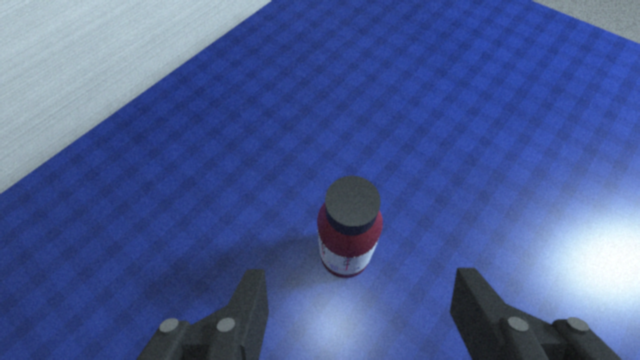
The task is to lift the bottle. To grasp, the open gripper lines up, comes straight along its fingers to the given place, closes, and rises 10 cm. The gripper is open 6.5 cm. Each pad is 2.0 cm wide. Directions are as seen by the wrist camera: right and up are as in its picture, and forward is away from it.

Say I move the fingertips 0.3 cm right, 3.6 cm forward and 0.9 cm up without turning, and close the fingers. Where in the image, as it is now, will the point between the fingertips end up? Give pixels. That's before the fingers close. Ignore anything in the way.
(355, 244)

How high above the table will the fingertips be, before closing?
10.5 cm

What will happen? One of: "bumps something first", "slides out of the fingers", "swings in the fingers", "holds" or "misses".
misses
